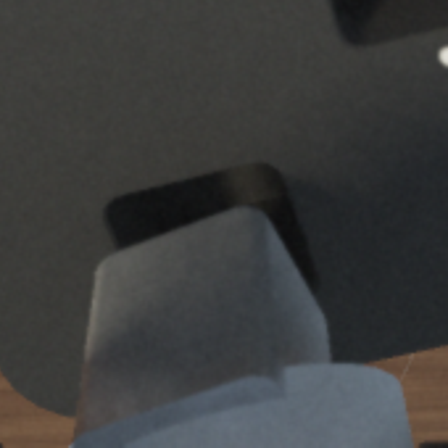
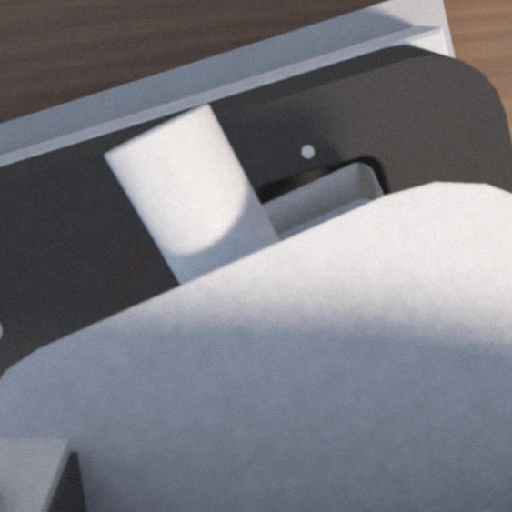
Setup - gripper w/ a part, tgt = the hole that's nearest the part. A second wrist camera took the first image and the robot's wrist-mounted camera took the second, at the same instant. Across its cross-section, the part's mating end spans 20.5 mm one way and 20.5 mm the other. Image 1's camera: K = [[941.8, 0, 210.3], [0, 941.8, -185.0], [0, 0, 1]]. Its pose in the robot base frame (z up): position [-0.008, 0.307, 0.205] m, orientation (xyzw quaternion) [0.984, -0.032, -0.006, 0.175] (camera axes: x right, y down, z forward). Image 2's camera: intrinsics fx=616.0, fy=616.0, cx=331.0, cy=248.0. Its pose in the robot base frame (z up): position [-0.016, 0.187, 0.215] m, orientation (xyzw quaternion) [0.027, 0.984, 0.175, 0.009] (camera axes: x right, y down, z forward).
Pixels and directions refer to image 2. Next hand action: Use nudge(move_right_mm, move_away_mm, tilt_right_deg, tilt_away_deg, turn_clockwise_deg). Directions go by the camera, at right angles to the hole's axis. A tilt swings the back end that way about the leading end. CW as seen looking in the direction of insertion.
nudge(-0.1, 0.1, 0, 0, 8)

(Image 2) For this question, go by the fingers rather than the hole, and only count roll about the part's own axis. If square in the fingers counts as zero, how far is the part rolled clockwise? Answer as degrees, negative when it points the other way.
-25

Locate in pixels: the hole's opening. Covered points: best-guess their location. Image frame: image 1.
(213, 250)

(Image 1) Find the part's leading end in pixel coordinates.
(212, 291)

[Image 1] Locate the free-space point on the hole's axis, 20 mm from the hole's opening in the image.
(214, 408)

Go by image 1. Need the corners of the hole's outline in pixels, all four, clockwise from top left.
(99, 203), (275, 159), (322, 295), (156, 334)

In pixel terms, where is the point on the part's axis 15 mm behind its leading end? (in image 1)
(212, 416)

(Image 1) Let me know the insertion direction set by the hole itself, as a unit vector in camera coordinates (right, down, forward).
[0.00, -0.35, 0.94]

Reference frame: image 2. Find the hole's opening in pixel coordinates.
(332, 230)

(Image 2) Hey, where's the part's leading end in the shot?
(333, 241)

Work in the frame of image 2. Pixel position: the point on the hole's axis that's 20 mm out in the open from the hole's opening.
(331, 277)

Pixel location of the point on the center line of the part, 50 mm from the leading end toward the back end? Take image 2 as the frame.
(329, 444)

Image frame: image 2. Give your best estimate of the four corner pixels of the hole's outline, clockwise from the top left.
(251, 188), (377, 151), (410, 270), (291, 302)

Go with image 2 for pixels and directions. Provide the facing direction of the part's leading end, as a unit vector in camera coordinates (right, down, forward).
[0.01, -0.35, 0.94]

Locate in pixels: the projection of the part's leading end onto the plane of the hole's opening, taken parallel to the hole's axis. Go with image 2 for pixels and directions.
(333, 229)

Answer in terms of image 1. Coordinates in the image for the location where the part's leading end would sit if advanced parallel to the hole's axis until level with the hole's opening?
(212, 251)
